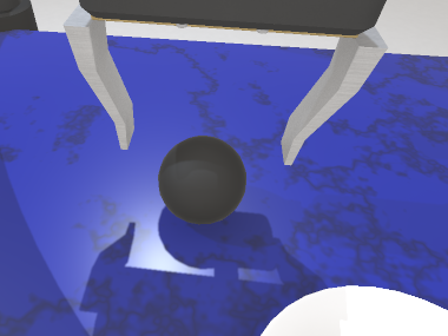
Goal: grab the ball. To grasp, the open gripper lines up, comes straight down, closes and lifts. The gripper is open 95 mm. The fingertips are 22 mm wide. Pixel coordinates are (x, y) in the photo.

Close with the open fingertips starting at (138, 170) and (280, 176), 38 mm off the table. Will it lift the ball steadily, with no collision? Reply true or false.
true
